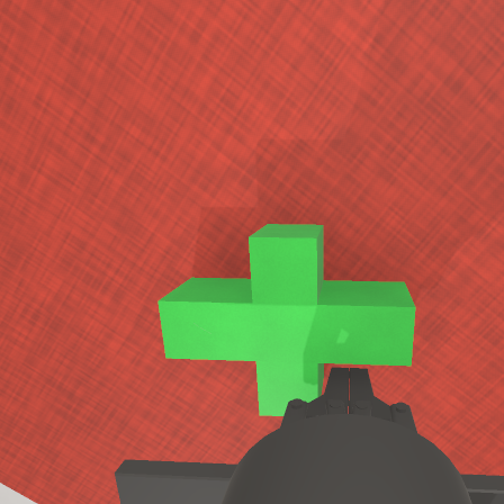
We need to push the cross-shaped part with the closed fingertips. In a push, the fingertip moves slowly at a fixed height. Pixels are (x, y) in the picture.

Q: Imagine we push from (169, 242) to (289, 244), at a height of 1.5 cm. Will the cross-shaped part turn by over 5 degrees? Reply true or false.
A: true
